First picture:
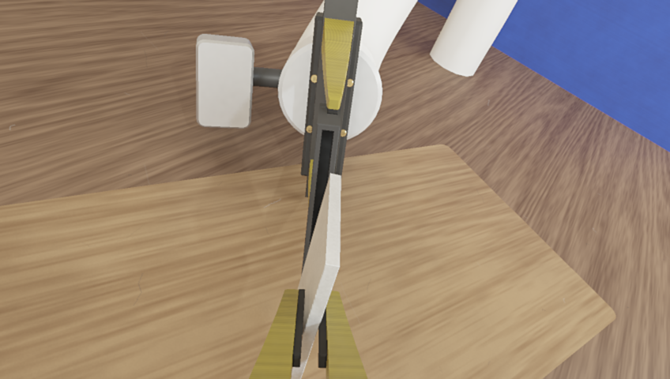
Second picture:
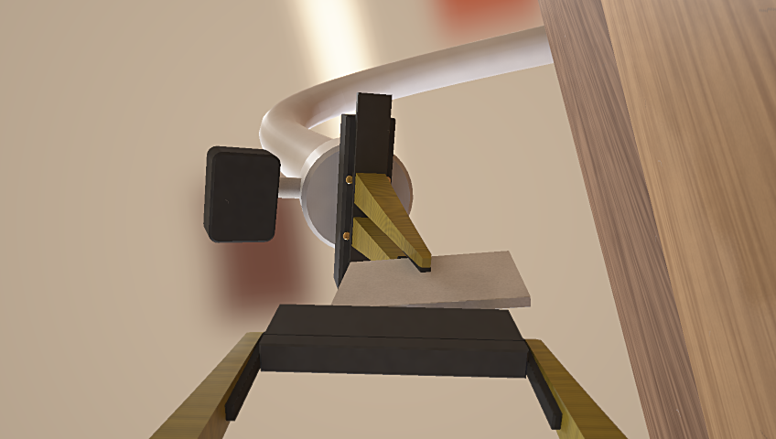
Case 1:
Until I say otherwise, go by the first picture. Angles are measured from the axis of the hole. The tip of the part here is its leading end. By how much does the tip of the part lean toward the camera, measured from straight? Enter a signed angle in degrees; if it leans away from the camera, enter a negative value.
4°
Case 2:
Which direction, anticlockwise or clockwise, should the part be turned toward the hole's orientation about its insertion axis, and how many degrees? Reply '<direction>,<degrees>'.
anticlockwise,7
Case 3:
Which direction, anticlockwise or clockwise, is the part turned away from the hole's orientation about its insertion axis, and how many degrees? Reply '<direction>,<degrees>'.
clockwise,7
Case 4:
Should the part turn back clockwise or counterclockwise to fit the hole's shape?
counterclockwise
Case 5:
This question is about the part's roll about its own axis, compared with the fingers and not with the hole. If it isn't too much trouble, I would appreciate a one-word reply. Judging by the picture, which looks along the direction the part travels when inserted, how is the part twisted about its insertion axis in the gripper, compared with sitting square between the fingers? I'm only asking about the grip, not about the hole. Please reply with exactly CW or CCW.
CW
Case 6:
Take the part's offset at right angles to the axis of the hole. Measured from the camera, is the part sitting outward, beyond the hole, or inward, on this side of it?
Outward
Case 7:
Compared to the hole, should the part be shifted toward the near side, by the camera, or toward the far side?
Toward the near side, 10.9 mm.
